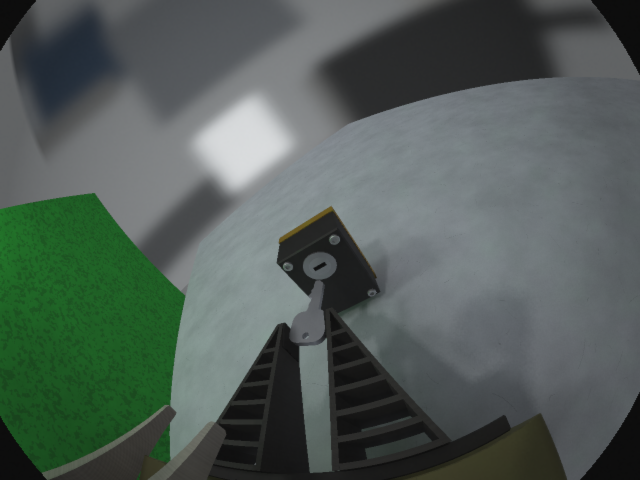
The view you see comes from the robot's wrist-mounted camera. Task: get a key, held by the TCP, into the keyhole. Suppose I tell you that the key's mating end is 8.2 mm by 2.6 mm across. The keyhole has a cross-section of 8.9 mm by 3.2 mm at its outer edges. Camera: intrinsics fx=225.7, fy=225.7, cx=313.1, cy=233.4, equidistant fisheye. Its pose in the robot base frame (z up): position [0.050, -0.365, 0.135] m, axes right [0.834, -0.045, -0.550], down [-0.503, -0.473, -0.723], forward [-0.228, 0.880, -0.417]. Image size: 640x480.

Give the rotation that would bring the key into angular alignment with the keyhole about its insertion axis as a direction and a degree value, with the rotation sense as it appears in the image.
anticlockwise 9 deg

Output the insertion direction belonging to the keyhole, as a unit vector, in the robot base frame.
[0.00, 1.00, 0.00]

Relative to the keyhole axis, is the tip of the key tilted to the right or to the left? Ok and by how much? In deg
Right, 12 degrees

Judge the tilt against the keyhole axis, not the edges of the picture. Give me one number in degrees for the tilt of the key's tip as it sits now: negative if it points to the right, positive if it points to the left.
-12°

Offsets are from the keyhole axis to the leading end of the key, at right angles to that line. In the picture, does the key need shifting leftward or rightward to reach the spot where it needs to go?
It needs shifting rightward.

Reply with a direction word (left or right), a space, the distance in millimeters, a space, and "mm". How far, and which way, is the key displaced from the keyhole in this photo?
left 1.9 mm

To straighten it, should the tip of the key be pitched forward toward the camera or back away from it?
The tip should be pitched back away from the camera.

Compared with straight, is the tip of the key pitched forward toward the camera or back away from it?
The tip is pitched forward toward the camera.

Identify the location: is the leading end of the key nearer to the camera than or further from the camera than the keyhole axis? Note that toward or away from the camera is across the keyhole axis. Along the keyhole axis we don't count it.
Further

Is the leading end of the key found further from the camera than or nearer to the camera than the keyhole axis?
Further

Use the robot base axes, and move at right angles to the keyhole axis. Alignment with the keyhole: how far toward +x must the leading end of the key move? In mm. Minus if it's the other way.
3.5
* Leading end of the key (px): x=318, y=281
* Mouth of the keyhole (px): x=319, y=266
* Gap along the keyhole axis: 10.4 mm
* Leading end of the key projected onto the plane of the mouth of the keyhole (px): x=317, y=271
